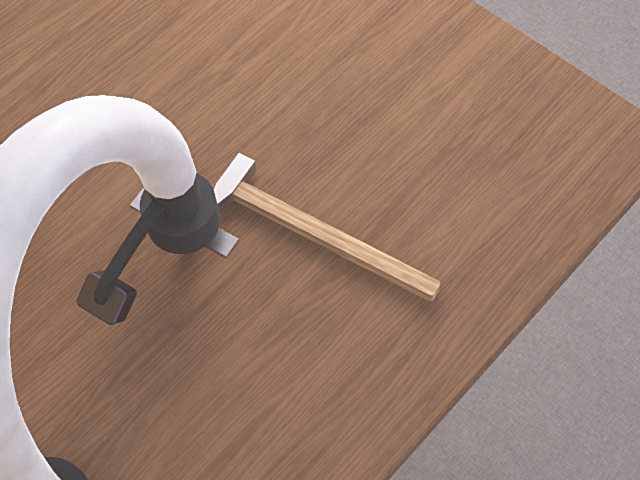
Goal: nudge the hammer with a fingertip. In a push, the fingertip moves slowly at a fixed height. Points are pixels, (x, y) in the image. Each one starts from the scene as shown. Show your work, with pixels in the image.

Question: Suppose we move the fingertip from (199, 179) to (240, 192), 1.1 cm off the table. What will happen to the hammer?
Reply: Center of mass: (248, 192)
Looking along the push, its line passes 0.2 cm right of the center of mass.
That leaves almost no lever to turn it.
Answer: It slides along with almost no turn.

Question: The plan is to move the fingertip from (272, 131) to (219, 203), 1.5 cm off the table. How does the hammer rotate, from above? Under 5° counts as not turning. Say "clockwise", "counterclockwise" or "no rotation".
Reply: Center of mass: (248, 192)
Looking along the push, its line passes 1.7 cm right of the center of mass.
Pushing on the right turns it counterclockwise.
Answer: counterclockwise

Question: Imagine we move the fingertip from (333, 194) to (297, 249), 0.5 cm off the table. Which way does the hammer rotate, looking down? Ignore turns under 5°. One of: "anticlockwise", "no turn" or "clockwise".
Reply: Center of mass: (248, 192)
Looking along the push, its line passes 8.0 cm left of the center of mass.
Pushing on the left turns it clockwise.
Answer: clockwise

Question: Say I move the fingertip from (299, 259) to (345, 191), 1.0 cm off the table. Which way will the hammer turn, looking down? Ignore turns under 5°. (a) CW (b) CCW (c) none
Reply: Center of mass: (248, 192)
Looking along the push, its line passes 9.0 cm right of the center of mass.
Pushing on the right turns it counterclockwise.
Answer: b

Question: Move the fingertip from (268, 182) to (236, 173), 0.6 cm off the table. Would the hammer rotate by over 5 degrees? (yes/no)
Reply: Center of mass: (248, 192)
Looking along the push, its line passes 2.1 cm right of the center of mass.
Pushing on the right turns it counterclockwise.
Answer: yes
